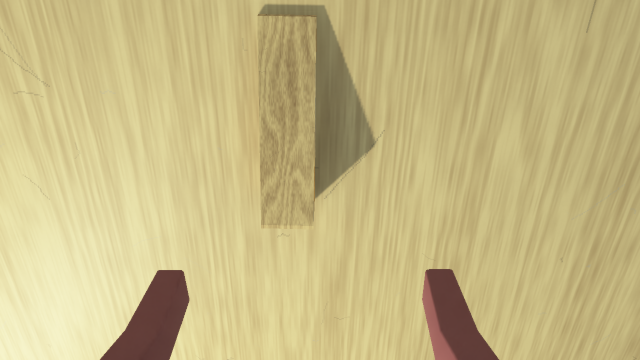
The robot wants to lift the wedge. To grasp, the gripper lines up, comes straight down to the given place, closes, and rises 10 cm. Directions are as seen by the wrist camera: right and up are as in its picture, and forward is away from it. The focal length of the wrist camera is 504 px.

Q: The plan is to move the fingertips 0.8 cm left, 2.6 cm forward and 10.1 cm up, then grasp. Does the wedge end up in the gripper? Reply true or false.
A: false
